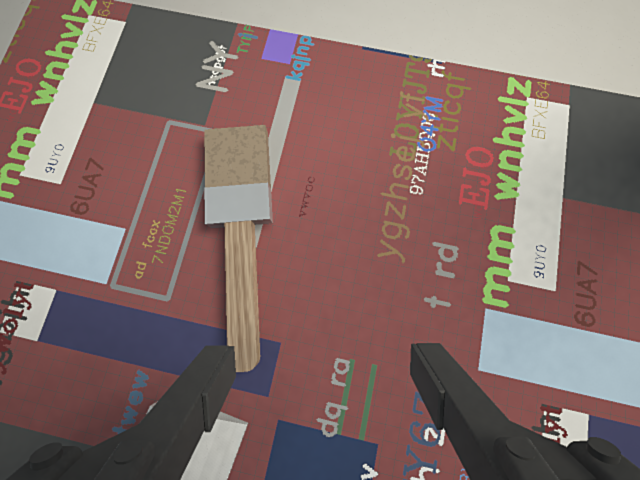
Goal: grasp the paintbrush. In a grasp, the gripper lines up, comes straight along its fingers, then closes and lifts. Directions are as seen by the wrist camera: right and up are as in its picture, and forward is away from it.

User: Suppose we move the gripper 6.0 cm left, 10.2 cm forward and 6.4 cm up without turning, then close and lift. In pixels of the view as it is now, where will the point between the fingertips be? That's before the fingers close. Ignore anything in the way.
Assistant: [231, 203]

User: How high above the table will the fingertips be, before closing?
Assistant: 2.0 cm

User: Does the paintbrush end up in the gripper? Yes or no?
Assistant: No
